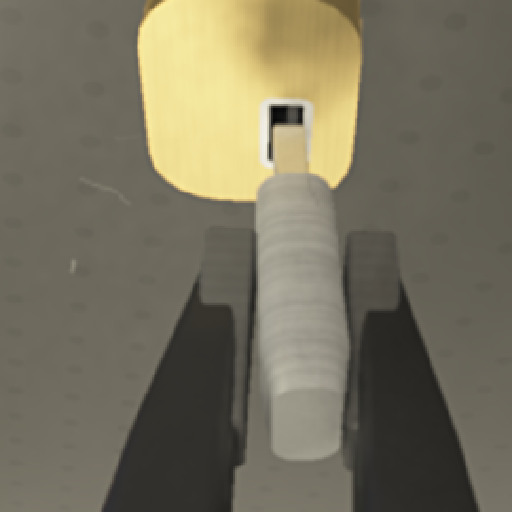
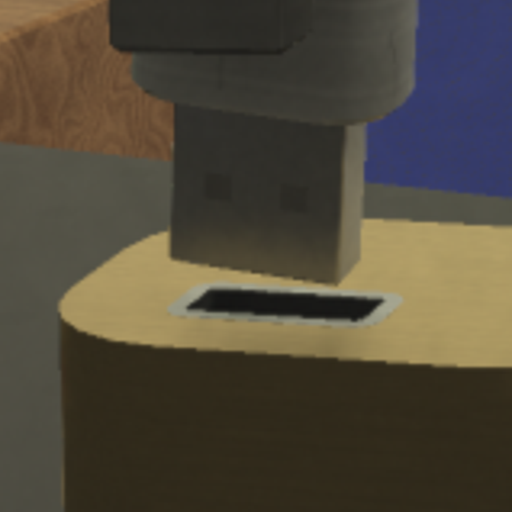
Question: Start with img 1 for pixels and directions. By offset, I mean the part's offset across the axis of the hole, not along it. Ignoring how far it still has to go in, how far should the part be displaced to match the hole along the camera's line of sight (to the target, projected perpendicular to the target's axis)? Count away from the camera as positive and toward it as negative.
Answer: -1.2 mm
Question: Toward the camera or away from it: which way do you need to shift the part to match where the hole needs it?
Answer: Toward
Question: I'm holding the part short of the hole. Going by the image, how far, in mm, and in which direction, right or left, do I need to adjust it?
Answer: 0.6 mm, left
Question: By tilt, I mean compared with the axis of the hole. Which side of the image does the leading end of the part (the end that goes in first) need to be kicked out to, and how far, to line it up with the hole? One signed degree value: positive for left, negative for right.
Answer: -5°
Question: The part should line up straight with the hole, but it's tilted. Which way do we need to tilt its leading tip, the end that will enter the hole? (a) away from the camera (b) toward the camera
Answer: b
